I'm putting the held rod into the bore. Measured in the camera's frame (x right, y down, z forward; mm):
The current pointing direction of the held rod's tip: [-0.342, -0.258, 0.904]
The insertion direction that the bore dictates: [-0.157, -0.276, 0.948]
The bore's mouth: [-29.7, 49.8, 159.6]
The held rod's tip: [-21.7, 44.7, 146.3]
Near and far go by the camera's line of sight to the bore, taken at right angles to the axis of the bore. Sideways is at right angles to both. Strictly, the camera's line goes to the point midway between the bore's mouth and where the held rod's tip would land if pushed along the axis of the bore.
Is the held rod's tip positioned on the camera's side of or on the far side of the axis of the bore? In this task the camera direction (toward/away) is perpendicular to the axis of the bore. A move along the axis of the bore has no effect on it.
Camera's side
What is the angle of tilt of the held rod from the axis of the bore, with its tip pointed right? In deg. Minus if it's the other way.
-11
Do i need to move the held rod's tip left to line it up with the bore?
Yes
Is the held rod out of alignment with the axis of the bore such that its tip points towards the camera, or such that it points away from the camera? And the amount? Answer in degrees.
1° away
